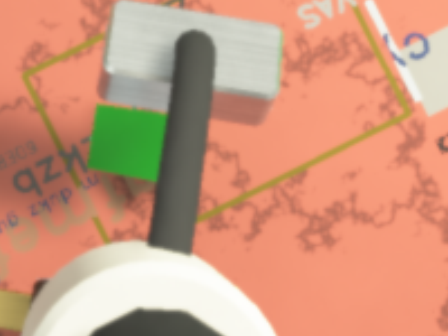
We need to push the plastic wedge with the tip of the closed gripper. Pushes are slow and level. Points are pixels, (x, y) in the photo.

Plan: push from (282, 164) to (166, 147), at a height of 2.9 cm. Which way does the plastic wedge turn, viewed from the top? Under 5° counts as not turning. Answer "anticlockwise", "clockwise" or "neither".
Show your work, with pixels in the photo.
In the photo, it goes mostly left.
The center of mass is at (146, 144).
The push's line passes through the center of mass.
Pushing left, through the center of mass, slides it with almost no turn.
Answer: neither
